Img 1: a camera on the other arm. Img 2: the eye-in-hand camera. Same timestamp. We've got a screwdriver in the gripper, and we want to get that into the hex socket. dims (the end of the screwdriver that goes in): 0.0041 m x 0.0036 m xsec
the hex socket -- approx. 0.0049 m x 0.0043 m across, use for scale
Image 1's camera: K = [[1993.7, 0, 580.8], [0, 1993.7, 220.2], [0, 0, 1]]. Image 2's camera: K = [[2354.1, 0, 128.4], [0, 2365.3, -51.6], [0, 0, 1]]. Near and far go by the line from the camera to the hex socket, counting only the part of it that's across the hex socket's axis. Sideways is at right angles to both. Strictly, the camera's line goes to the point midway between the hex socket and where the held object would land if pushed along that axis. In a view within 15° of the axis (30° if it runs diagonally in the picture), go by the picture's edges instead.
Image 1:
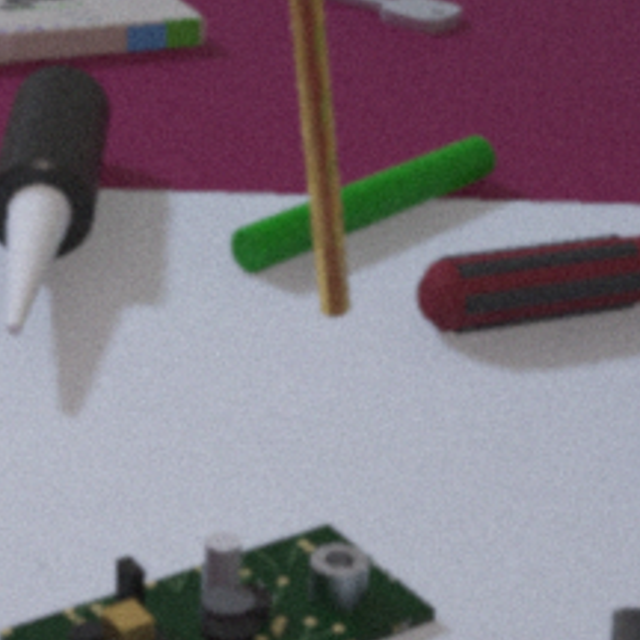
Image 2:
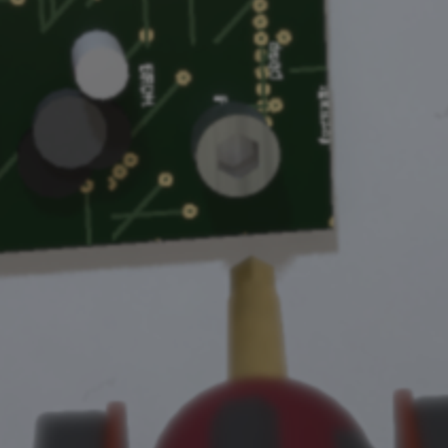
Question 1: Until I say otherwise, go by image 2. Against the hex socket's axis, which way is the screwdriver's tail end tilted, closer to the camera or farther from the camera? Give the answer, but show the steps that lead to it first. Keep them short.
Tip at (252, 279)
30 mm back along its center line: (257, 368)
If it were straight, that would be at (305, 406)
The difference has a component of 52.9 px closer to the camera
At about 13.36 px/mm, that's 52.9 / 13.36 = 4.0 mm
Its tail end leans asin(4.0 / 30) = 8° that way, so its tip points farther from the camera
=> closer
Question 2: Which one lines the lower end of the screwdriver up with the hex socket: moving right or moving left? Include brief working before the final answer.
Tip at (252, 279), hex socket at (238, 155)
Gap along the axis ≈ 40.3 mm
Pushed straight in, it lands at (202, 158)
Its miss has a component of 34.0 px left
Scale that way ≈ 9.93 px/mm
Offset = 34.0 / 9.93 = 3.4 mm
=> right
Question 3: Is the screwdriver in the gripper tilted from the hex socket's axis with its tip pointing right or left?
right
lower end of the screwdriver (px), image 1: (336, 312)
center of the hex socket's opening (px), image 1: (339, 559)
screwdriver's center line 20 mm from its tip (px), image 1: (322, 174)
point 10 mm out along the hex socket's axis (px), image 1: (344, 499)
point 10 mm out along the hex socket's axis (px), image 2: (250, 181)
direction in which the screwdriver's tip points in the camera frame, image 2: [0.04, -0.07, 1.00]
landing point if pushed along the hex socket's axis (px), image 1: (318, 567)
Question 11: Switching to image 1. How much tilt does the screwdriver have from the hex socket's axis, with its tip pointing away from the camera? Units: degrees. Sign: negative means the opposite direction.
-1
